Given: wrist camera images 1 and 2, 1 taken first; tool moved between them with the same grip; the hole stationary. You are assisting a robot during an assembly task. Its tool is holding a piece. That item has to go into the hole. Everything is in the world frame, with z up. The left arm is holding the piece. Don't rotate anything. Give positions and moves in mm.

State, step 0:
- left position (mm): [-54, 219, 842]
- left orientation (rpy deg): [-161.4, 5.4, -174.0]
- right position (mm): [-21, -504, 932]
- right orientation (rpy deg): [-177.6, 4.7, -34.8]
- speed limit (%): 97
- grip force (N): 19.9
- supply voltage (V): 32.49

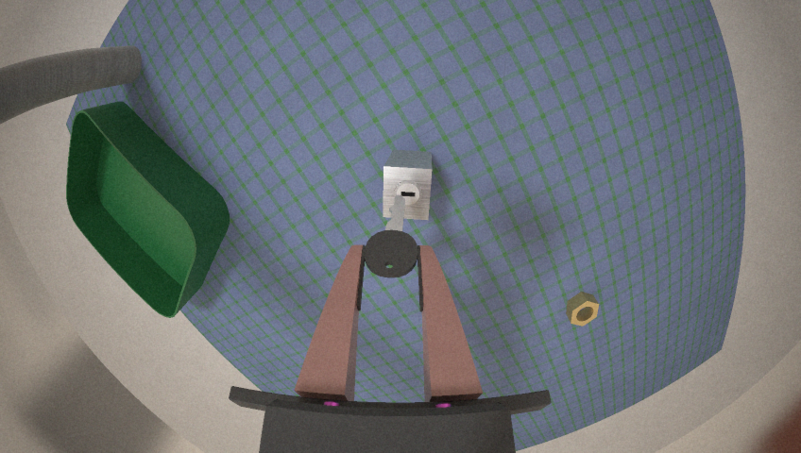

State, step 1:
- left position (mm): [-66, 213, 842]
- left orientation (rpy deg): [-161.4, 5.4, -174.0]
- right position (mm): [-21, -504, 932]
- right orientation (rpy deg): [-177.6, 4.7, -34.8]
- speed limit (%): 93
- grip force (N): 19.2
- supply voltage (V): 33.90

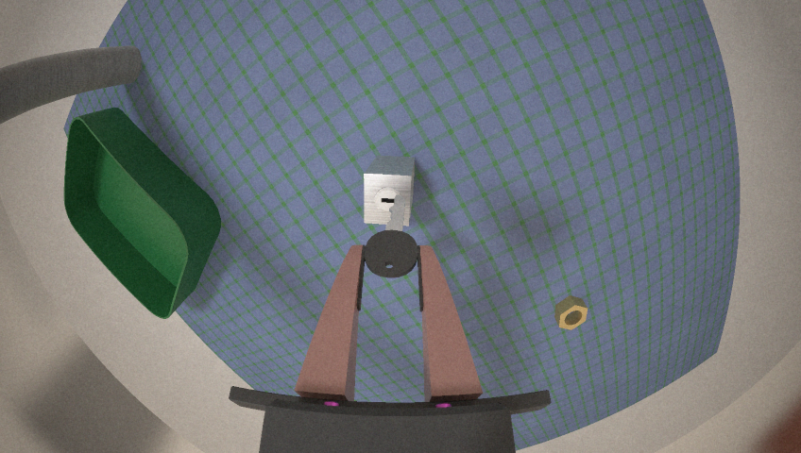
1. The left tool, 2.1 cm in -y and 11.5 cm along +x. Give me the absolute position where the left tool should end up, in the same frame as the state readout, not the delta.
[49, 192, 842]
